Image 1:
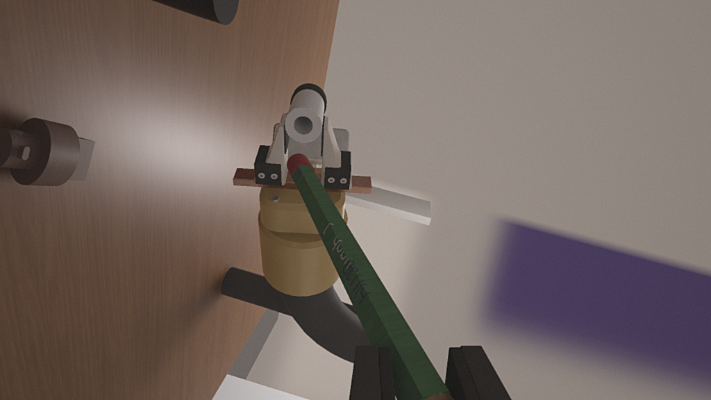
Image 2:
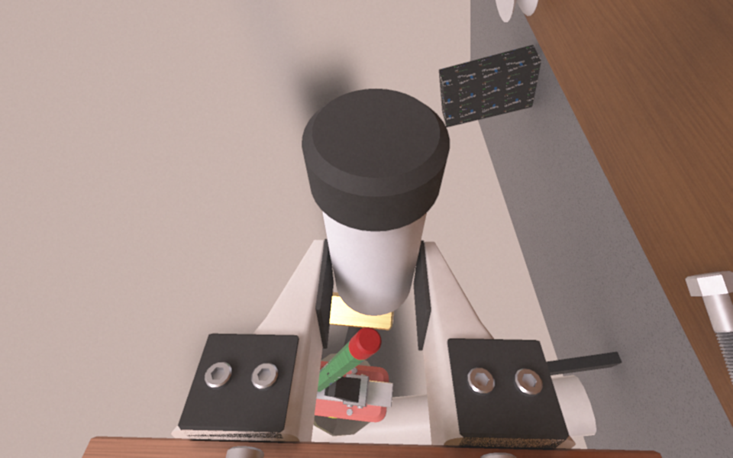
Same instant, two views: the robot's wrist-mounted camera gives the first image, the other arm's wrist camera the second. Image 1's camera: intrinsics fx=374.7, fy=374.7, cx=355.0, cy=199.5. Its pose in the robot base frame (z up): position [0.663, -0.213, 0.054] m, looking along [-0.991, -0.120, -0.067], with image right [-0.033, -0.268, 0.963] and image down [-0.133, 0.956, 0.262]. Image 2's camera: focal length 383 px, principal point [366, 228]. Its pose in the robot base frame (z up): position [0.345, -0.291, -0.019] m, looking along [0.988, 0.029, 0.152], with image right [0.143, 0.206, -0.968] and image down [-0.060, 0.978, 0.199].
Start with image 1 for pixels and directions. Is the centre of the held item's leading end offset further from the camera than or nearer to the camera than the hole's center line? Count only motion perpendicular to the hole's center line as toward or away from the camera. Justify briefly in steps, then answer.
Leading end at [297, 163], hole at [303, 125]
Gap along the axis ≈ 49.7 mm
Pushed straight in, it lands at [305, 129]
Its miss has a component of 3.1 px further from the camera
Scale that way ≈ 1.64 px/mm
Offset = 3.1 / 1.64 = 1.9 mm
=> Further
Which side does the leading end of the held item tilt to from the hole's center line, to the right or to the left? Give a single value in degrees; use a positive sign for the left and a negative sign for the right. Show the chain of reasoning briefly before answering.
Leading end at [297, 163]
50 mm back along its center line: [324, 213]
If it were straight, that would be at [284, 220]
The difference has a component of 37.5 px to the right
At about 2.82 px/mm, that's 37.5 / 2.82 = 13.3 mm
Its rear end leans asin(13.3 / 50) = 15° that way, so its leading end points to the left
=> 15
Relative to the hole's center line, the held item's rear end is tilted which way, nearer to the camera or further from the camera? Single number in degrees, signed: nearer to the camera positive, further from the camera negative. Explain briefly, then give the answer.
Leading end at [297, 163]
50 mm back along its center line: [324, 213]
If it were straight, that would be at [284, 220]
The difference has a component of 12.4 px nearer to the camera
At about 2.39 px/mm, that's 12.4 / 2.39 = 5.2 mm
Its rear end leans asin(5.2 / 50) = 6° that way, so its leading end points further from the camera
=> 6
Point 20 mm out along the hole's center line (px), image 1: [300, 137]
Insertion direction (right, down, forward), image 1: [-0.04, -0.49, 0.87]
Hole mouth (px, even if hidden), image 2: [373, 280]
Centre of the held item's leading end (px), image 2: [369, 339]
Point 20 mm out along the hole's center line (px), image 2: [373, 306]
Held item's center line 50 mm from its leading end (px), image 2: [342, 363]
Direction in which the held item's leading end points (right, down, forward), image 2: [0.27, -0.48, -0.84]
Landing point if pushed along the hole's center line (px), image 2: [369, 287]
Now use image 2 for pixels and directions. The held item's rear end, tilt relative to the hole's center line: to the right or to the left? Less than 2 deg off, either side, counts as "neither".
Left
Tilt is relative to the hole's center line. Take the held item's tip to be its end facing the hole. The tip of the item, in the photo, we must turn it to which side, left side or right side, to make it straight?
left
